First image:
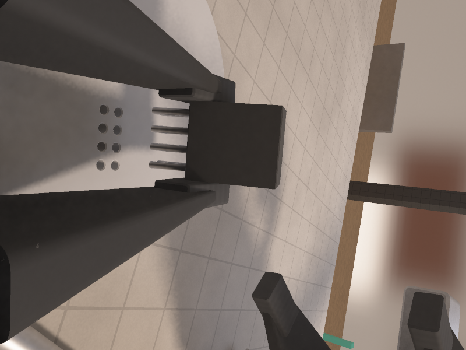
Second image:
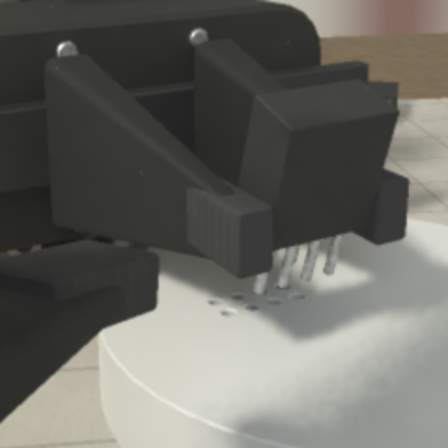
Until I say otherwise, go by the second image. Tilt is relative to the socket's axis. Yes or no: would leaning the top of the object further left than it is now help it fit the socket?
yes

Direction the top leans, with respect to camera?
Toward the camera.

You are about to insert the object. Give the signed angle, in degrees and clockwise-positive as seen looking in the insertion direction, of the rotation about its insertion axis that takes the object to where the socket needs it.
+2°

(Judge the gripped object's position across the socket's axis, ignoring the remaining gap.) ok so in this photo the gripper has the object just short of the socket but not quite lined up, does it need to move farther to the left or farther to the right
farther to the left

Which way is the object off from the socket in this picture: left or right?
right

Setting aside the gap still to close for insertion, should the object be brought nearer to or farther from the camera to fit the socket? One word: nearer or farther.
farther

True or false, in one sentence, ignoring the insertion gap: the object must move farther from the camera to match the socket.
True, it must move farther from the camera.

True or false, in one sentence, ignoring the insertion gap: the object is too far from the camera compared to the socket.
False, it is not too far from the camera.
